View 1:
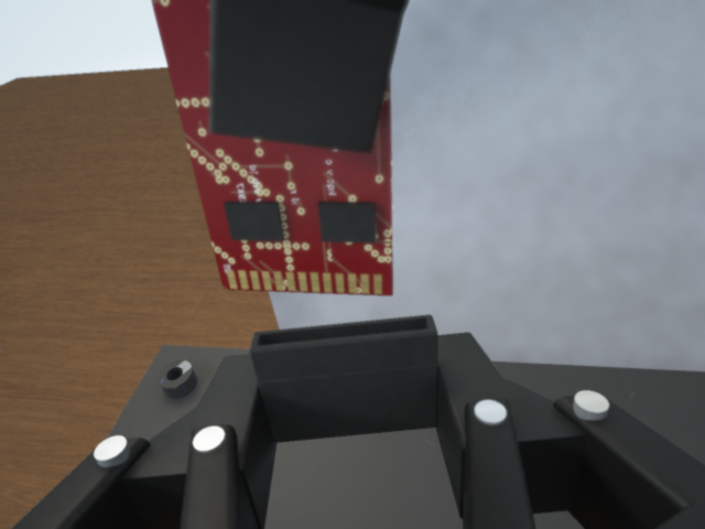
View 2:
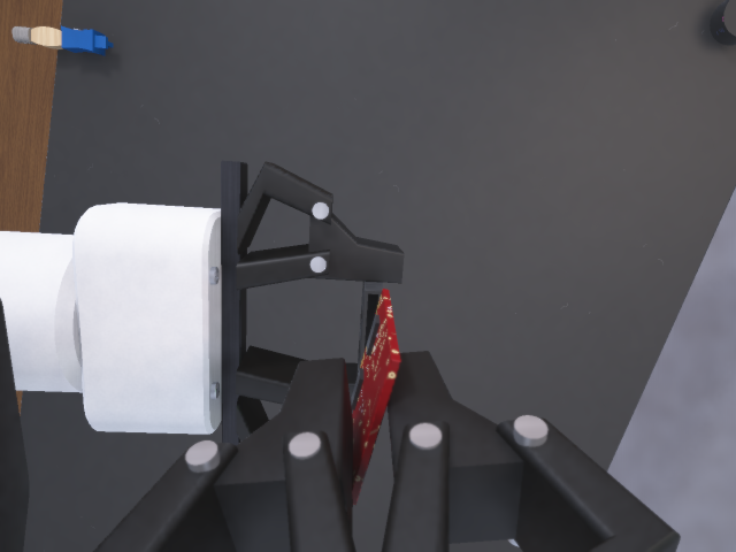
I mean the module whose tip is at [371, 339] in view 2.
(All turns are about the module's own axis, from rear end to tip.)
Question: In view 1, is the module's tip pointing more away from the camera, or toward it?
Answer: away
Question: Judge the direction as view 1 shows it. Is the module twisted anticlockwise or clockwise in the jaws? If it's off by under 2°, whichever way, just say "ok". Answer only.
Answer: clockwise
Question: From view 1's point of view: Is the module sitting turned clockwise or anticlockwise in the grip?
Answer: clockwise
